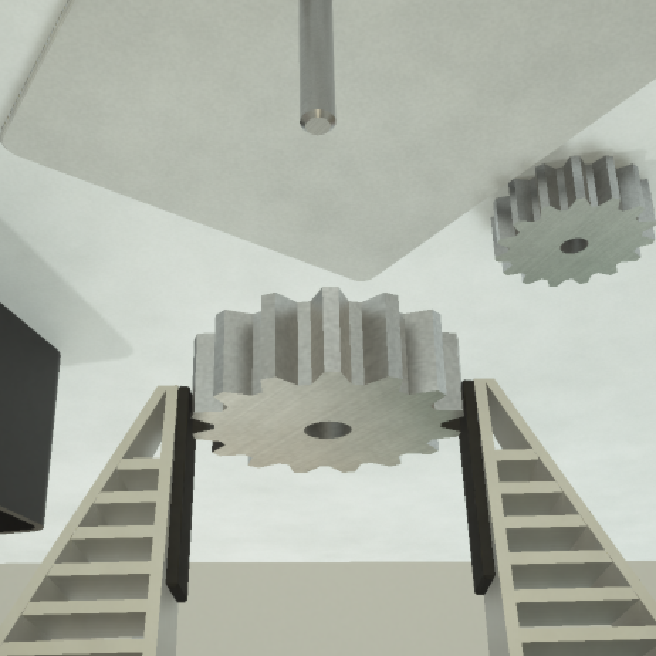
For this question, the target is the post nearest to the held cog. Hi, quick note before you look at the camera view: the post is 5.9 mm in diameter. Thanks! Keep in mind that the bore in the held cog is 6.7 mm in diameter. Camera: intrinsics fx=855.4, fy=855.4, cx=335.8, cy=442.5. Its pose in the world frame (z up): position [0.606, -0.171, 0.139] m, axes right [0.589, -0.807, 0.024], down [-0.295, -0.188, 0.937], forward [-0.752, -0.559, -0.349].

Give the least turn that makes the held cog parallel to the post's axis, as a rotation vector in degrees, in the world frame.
[0, 0, 0]
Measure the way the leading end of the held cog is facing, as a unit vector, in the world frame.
[0.00, 0.00, -1.00]
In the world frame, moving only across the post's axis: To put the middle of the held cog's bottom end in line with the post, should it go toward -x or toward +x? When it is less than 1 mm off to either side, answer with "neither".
neither
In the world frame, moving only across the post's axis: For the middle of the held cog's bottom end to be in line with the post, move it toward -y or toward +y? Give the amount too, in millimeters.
0 mm
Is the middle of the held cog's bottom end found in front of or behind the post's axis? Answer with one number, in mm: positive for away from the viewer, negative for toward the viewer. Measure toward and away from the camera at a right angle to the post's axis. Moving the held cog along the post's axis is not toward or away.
0
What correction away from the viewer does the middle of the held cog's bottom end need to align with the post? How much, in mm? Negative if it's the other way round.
0
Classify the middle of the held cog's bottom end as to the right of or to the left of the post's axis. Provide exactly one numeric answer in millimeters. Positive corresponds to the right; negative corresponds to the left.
1
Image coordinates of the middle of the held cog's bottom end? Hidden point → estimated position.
x=326, y=355
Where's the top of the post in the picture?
x=318, y=126
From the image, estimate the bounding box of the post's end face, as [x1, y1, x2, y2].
[305, 117, 330, 135]
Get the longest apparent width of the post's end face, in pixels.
25
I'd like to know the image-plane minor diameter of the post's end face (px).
18
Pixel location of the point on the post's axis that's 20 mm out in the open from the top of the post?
x=320, y=231
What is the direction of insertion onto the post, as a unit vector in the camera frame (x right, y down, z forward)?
[-0.02, -0.94, 0.35]
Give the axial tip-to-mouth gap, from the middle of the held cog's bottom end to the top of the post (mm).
41
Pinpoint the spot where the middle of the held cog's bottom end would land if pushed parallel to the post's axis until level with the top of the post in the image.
x=321, y=124
